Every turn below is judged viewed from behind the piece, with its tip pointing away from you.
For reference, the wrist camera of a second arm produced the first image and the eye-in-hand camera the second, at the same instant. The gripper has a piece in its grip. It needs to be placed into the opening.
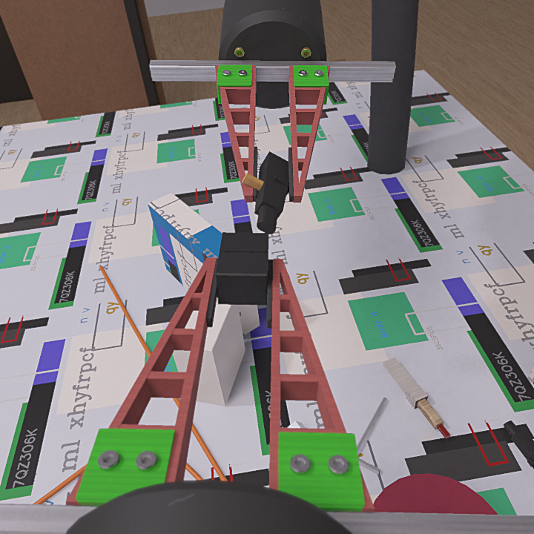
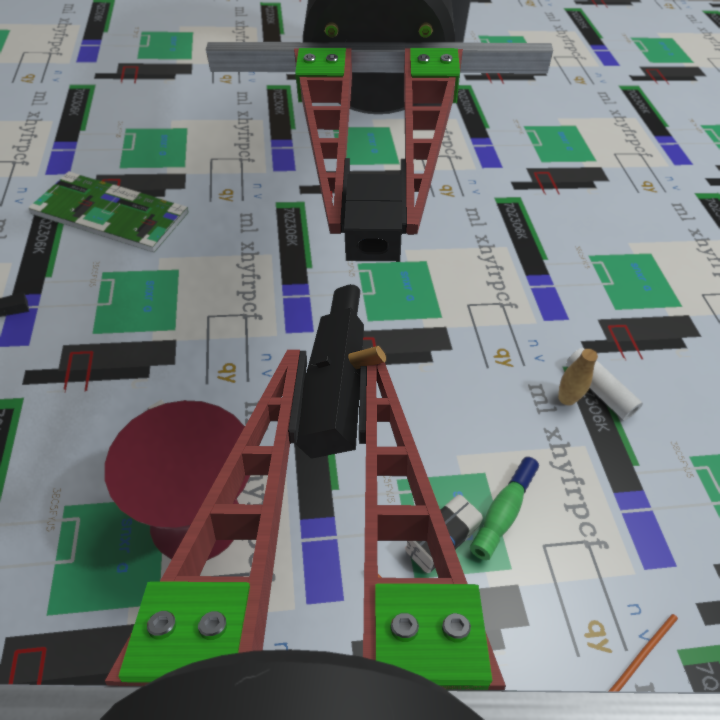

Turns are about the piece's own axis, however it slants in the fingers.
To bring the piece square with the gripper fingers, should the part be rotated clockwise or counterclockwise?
Clockwise
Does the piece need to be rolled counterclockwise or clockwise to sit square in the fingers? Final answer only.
Clockwise
